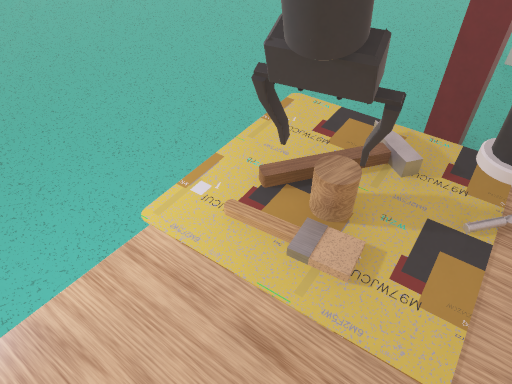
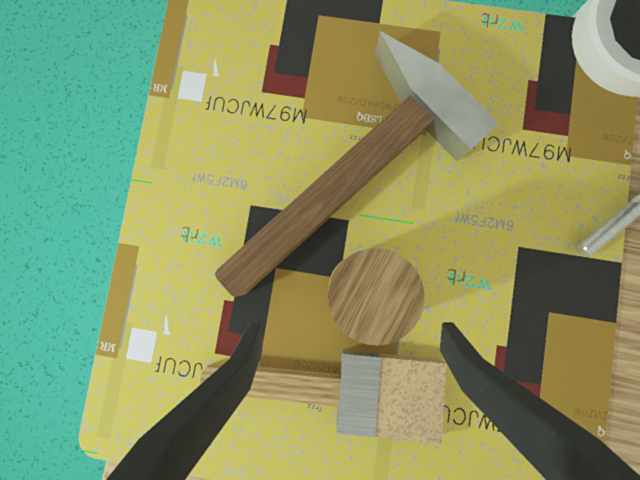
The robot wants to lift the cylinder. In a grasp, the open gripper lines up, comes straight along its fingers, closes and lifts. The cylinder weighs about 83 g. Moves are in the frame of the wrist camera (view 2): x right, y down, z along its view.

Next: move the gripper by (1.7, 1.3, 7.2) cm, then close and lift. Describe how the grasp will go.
It slips out as the fingers close.

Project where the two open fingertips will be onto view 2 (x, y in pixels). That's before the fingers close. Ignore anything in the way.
(304, 327) and (428, 327)

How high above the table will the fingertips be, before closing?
2.0 cm

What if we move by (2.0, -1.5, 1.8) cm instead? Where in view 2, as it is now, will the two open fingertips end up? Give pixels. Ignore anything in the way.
(305, 299) and (466, 298)

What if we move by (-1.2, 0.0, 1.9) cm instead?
(245, 327) and (405, 327)

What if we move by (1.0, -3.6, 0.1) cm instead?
(282, 260) and (460, 259)

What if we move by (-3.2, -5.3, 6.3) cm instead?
(227, 228) and (356, 227)
